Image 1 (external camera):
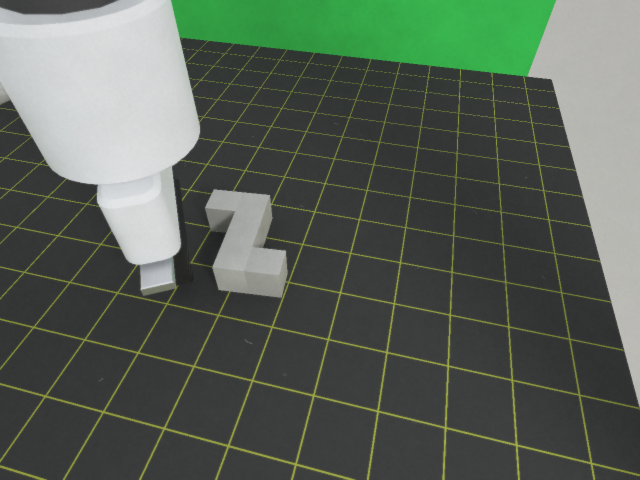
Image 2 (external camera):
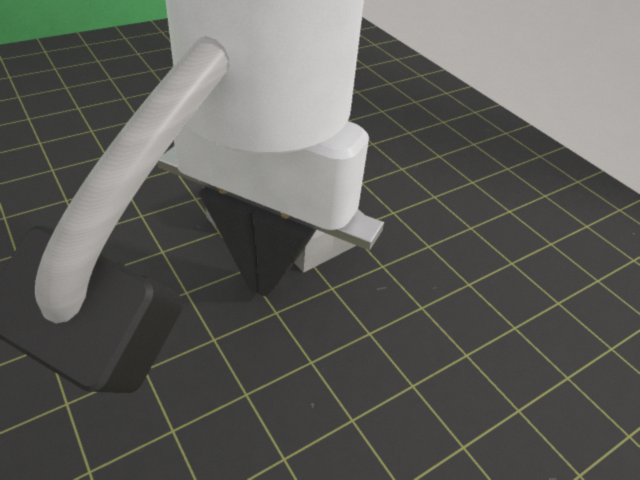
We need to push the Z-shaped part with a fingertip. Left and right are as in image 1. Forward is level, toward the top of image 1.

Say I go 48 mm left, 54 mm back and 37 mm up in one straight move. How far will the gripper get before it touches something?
All the way
